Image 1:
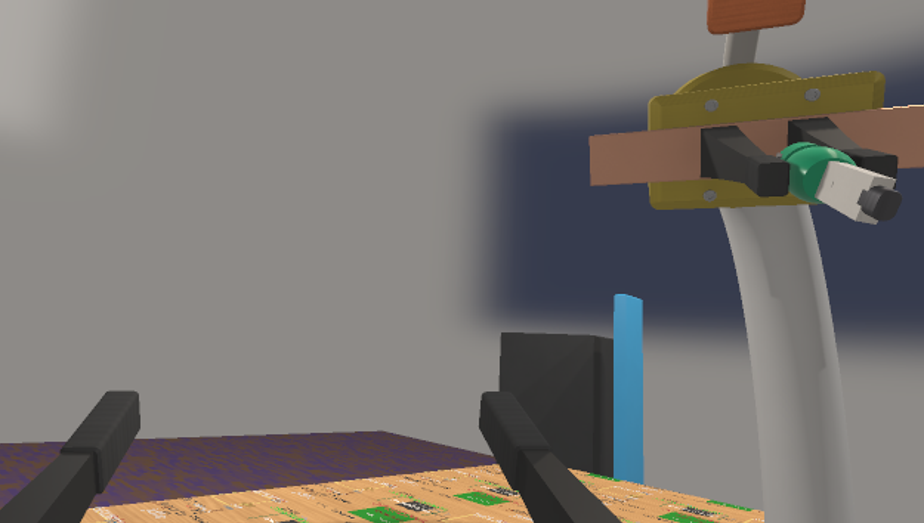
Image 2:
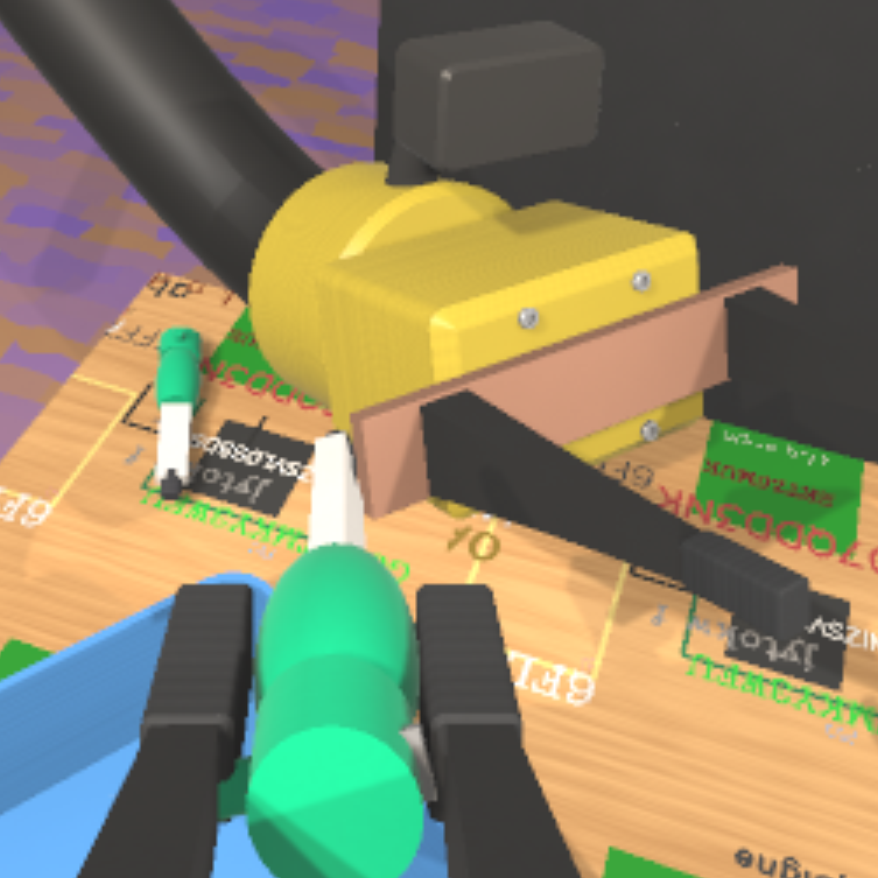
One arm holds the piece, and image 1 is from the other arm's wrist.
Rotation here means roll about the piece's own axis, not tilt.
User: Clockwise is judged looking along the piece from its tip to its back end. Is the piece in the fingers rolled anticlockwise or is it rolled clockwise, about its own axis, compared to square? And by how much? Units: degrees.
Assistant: 15 degrees clockwise
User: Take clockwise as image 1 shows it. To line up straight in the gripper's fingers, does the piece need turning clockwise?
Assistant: no
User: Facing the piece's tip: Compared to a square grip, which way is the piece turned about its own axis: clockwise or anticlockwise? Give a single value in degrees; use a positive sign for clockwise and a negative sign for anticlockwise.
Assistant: 15
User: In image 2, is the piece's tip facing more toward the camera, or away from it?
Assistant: away
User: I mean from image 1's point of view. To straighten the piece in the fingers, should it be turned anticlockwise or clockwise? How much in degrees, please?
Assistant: 15 degrees anticlockwise
